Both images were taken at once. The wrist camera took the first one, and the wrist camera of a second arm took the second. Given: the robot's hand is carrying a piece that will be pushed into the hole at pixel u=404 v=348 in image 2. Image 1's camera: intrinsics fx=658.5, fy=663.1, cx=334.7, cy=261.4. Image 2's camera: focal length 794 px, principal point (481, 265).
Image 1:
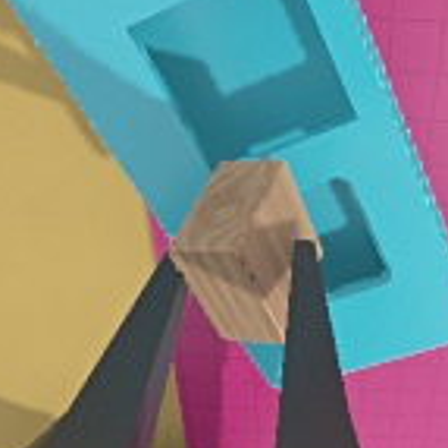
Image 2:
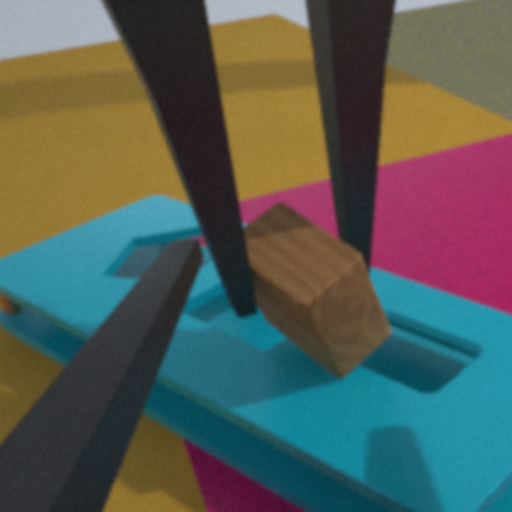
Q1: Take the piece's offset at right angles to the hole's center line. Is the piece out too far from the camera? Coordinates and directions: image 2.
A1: Yes
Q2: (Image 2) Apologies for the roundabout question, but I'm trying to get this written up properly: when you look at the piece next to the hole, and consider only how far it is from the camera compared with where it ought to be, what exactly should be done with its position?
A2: Move it closer to the camera
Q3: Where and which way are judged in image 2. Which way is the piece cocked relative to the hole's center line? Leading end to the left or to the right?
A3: Right
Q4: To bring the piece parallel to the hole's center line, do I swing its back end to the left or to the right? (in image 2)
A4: Right
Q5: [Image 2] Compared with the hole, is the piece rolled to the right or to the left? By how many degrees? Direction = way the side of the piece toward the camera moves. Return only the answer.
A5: Left, 9 degrees
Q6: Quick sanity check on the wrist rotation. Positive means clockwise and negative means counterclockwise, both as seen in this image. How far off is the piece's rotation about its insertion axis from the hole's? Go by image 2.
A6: 9°
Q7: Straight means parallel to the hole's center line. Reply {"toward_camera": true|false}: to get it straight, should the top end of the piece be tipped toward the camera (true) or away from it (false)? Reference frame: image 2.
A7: {"toward_camera": false}
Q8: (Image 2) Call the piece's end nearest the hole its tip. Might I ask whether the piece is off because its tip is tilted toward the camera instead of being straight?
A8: No
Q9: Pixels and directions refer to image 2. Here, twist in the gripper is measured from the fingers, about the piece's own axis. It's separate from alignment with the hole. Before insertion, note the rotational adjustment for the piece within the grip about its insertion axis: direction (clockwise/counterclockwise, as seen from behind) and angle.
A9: Clockwise, 16°
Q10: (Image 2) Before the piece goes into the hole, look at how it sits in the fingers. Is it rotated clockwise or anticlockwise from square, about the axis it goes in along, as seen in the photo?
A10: It's rotated anticlockwise from square.
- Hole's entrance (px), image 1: (332, 242)
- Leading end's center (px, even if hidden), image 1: (273, 209)
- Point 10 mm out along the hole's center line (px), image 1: (331, 264)
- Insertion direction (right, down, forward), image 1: [0.03, -0.59, 0.81]
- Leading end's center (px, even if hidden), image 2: (327, 325)
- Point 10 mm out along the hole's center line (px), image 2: (400, 317)
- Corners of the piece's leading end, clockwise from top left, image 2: (266, 319), (315, 278), (392, 332), (341, 379)
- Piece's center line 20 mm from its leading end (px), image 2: (303, 277)
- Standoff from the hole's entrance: 5 mm
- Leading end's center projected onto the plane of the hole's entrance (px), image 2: (330, 342)
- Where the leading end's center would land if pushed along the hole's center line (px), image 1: (275, 198)
